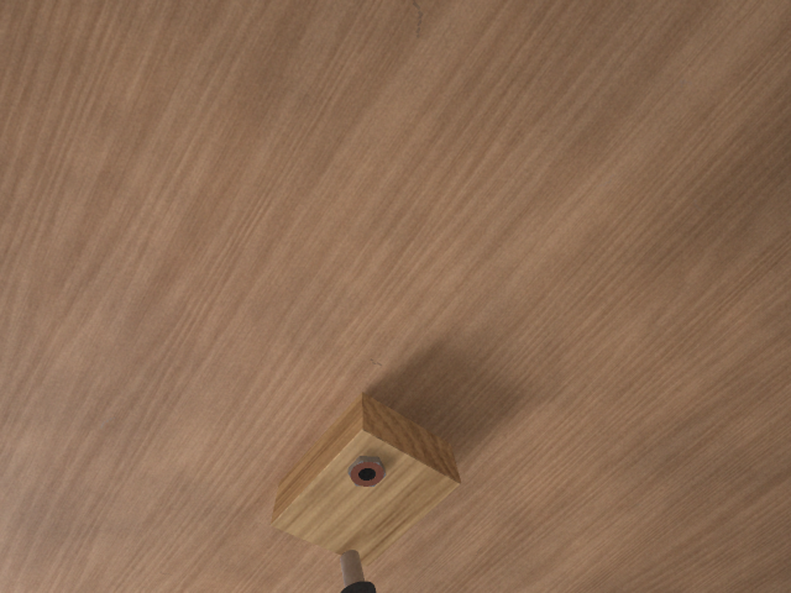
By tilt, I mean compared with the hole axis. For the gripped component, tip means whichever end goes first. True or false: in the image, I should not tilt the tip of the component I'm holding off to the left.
True
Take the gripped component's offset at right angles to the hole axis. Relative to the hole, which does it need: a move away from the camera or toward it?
toward
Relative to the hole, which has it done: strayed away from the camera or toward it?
away
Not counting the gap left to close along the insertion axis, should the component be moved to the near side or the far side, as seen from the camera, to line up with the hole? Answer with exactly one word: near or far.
near
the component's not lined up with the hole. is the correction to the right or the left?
to the right
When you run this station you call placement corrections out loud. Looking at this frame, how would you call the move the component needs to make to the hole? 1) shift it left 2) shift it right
2
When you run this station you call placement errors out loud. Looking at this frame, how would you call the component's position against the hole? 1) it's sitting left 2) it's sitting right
1
